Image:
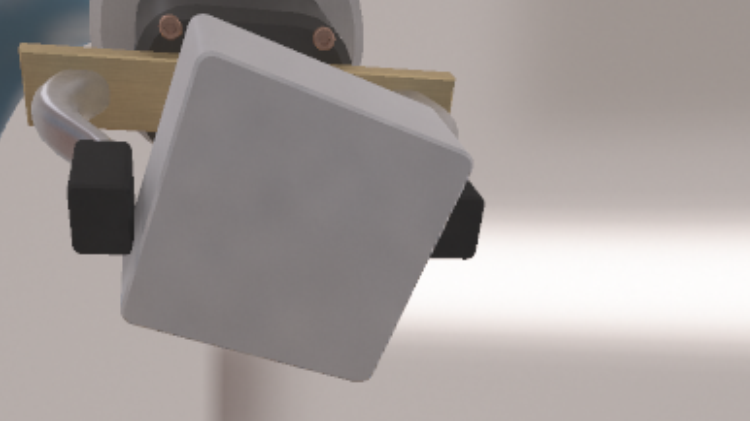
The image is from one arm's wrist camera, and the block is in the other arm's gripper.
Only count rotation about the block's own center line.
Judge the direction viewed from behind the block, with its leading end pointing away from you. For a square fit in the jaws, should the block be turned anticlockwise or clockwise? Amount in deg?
17.7° clockwise

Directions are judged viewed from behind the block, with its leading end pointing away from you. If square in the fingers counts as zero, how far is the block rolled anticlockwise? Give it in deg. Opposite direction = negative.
17.7
